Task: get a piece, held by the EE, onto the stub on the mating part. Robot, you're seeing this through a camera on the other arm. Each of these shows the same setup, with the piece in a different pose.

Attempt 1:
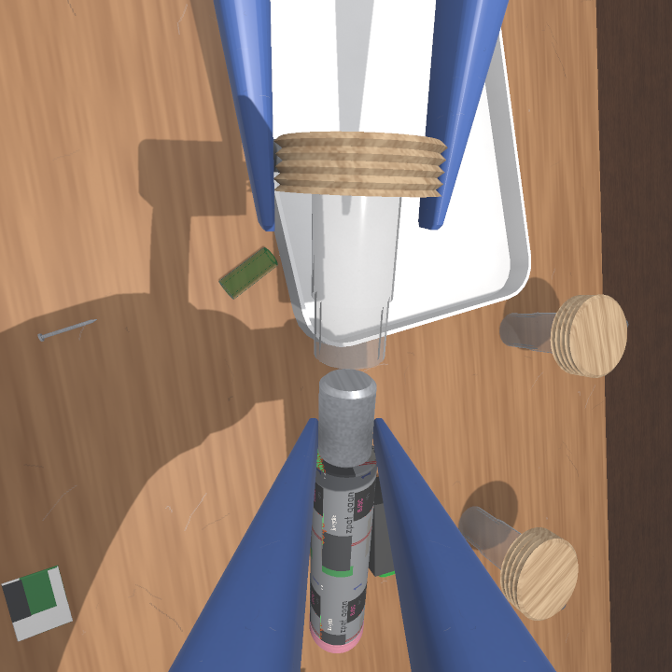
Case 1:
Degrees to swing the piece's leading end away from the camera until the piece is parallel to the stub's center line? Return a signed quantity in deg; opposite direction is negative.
0
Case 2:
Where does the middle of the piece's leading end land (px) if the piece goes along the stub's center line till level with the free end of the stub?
[348, 379]

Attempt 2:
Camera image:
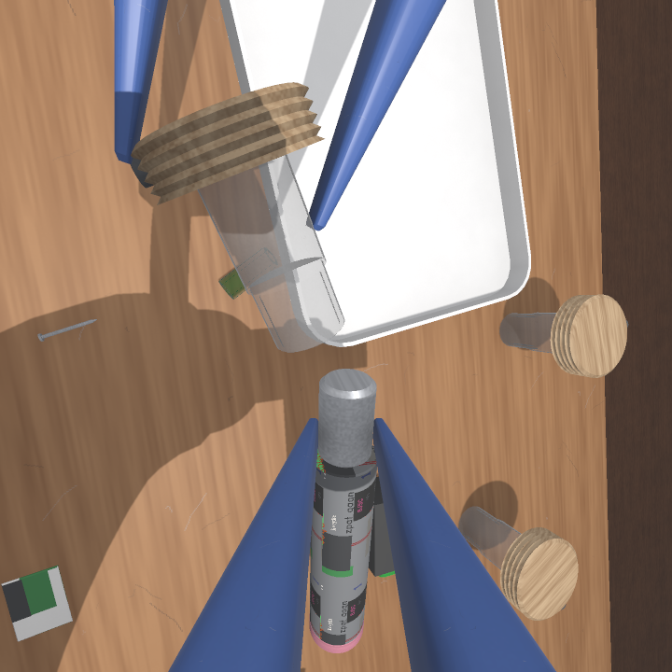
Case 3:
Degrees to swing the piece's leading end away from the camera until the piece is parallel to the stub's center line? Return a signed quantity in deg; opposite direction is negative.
-5
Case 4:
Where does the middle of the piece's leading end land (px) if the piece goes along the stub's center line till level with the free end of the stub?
[310, 380]

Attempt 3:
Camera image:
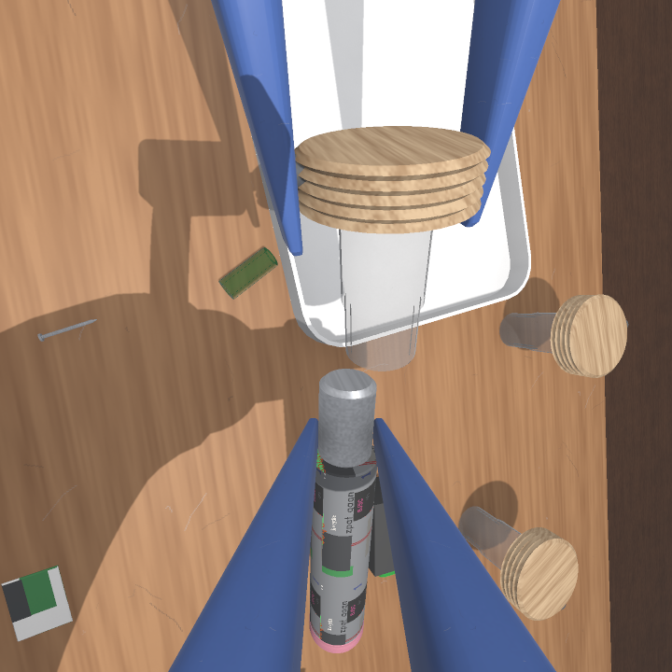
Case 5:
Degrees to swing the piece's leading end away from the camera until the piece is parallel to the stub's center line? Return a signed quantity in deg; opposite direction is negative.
-15
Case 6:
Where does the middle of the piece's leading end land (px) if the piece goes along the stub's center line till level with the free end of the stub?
[378, 376]

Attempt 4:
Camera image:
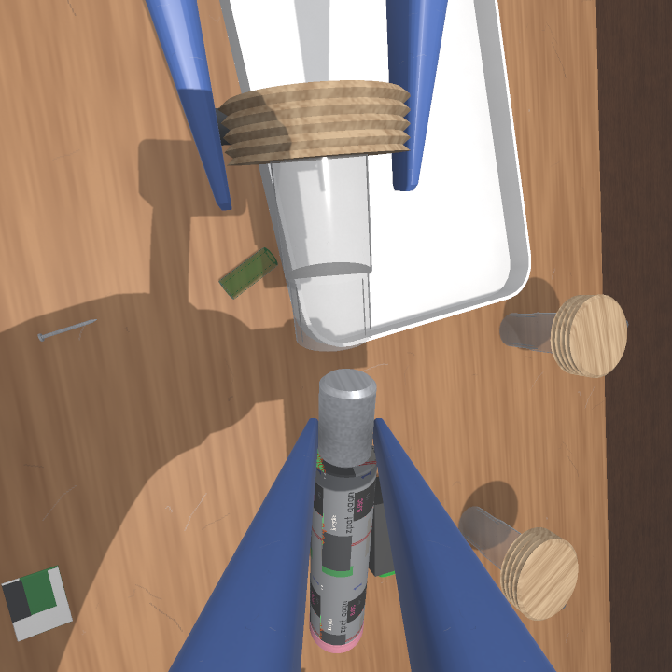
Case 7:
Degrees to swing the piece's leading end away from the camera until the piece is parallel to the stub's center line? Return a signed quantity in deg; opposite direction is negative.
-2
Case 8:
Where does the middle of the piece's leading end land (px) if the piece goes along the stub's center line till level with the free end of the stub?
[332, 386]

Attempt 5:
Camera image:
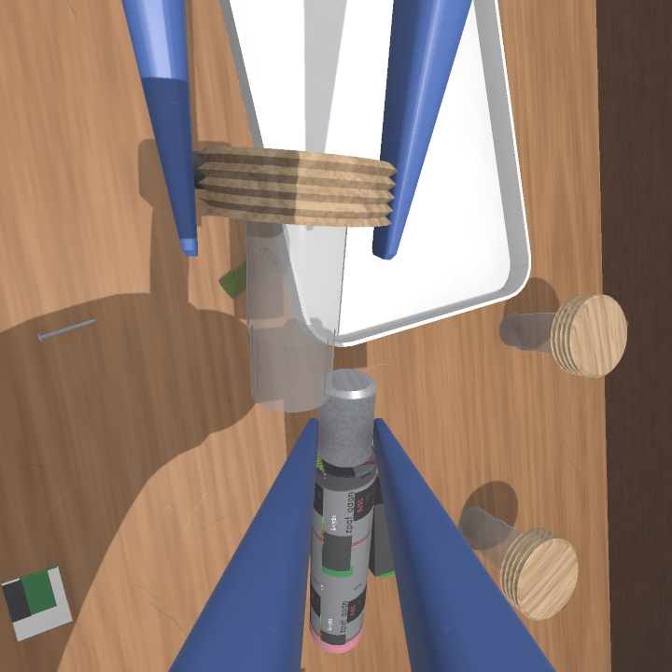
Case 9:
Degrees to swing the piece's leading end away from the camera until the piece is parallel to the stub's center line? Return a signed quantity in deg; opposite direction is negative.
1
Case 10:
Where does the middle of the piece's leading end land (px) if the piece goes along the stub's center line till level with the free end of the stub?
[291, 403]
